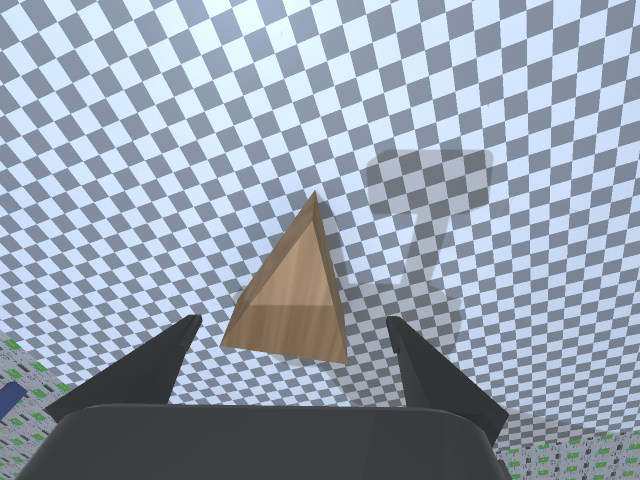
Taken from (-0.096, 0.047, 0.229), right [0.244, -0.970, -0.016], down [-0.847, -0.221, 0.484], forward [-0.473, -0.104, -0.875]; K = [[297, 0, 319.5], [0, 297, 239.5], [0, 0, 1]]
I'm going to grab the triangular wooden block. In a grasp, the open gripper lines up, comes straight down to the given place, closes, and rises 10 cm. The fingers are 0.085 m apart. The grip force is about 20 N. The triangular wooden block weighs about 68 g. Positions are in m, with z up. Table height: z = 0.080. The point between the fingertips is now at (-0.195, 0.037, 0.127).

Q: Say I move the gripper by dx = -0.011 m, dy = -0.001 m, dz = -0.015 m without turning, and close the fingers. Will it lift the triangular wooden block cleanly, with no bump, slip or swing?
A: Yes

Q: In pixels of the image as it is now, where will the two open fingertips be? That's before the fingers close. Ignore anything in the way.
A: (213, 311) and (375, 313)
